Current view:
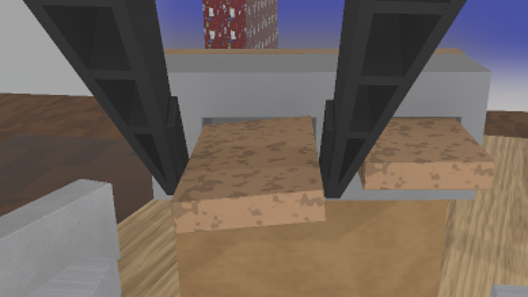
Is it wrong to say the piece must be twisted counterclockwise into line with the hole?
Yes
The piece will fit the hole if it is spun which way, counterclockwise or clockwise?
clockwise
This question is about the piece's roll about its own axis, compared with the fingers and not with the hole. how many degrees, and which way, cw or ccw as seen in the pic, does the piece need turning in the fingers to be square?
6° cw
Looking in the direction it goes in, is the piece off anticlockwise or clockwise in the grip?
anticlockwise
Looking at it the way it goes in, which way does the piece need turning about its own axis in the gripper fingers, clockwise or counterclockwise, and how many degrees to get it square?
6° clockwise
